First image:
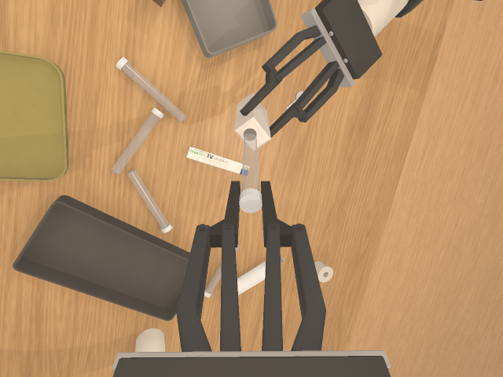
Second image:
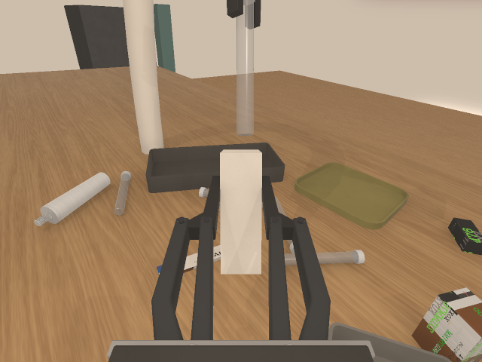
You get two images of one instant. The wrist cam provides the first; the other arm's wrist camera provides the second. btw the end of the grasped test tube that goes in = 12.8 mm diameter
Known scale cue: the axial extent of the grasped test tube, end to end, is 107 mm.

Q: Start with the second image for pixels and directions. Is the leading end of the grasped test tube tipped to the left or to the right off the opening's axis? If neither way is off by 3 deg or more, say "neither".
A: neither
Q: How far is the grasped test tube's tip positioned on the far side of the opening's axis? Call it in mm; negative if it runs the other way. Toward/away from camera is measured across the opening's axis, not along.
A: -0.5
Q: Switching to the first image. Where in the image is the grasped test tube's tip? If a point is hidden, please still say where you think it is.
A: [250, 139]
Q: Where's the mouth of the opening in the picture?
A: [250, 134]
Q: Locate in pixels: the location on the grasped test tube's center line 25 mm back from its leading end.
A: [250, 150]
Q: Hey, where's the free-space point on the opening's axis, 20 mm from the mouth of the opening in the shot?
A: [250, 142]
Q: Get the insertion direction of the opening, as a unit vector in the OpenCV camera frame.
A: [-0.01, -0.56, 0.83]
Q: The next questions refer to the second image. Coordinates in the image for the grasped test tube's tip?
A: [245, 135]
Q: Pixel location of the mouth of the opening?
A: [245, 150]
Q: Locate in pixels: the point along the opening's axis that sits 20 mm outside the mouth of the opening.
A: [245, 124]
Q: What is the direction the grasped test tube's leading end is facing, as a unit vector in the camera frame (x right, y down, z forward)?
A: [0.00, 1.00, 0.08]
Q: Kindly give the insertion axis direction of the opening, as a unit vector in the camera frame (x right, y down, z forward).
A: [0.00, 1.00, 0.09]
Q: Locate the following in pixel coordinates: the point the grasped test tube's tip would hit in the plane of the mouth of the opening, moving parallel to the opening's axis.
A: [245, 150]
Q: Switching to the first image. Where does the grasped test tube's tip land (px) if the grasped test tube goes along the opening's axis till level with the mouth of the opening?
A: [250, 134]
